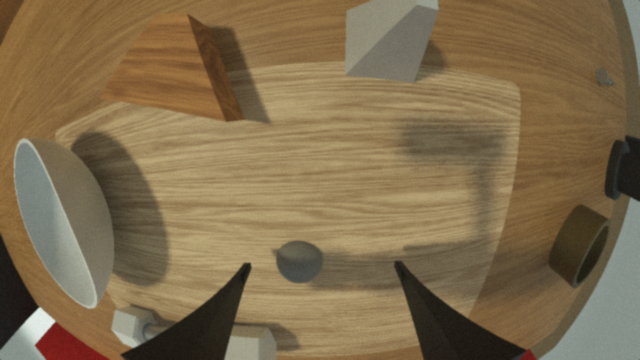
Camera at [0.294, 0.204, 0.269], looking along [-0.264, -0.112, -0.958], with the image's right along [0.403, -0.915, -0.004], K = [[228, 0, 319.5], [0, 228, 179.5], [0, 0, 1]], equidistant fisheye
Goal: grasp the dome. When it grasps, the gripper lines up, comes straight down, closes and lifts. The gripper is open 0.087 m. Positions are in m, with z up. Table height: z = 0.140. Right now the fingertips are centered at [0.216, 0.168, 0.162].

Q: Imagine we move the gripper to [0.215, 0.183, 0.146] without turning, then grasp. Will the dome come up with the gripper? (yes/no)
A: no

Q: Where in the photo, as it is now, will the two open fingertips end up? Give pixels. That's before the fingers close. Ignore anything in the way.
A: [235, 243] and [367, 244]

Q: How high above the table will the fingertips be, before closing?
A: 0.006 m

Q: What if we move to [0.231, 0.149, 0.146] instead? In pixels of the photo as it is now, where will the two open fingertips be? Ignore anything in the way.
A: [292, 244] and [421, 239]
